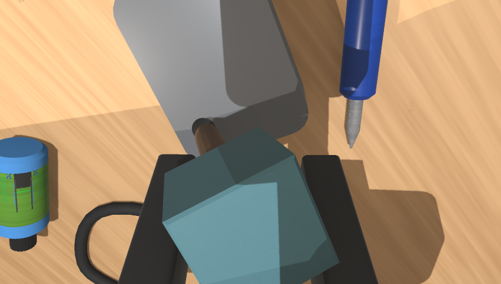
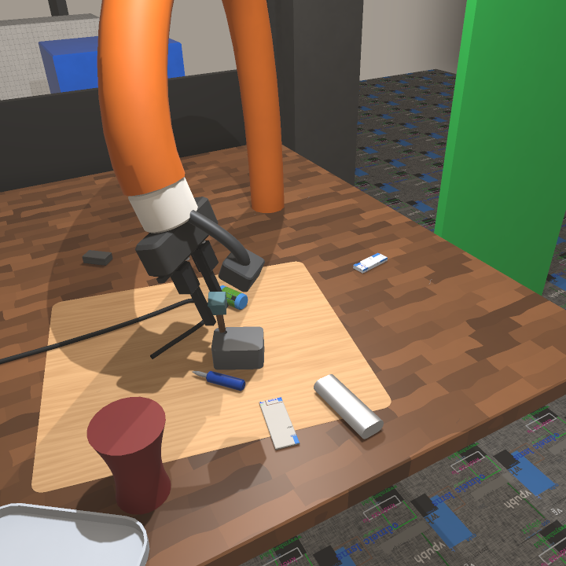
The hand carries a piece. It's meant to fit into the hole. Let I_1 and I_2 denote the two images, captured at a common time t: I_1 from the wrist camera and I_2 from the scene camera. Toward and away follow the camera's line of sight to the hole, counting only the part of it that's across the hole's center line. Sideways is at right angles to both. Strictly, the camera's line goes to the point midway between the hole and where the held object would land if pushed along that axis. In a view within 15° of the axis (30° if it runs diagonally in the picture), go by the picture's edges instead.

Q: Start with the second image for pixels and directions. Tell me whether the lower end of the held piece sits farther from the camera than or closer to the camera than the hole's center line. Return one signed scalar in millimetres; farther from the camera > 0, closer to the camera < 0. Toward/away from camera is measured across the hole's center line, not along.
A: -2.0
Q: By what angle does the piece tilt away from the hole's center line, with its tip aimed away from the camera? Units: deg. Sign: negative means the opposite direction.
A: 21
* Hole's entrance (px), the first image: (204,129)
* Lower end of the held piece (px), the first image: (207,136)
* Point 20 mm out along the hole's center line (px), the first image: (188,154)
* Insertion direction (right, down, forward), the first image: [0.10, -0.40, 0.91]
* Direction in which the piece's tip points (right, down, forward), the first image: [-0.23, -0.24, 0.94]
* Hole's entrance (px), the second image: (223,332)
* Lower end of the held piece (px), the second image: (222,329)
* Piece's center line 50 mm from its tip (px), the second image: (218,307)
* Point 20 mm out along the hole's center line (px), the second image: (222,319)
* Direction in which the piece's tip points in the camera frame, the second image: [0.01, 0.60, 0.80]
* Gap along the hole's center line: 5.4 mm
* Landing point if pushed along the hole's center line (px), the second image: (222,333)
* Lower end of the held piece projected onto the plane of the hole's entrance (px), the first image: (210,130)
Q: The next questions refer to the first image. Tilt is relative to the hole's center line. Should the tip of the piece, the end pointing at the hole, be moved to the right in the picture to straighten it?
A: Yes
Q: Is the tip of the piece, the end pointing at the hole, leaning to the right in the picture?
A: No
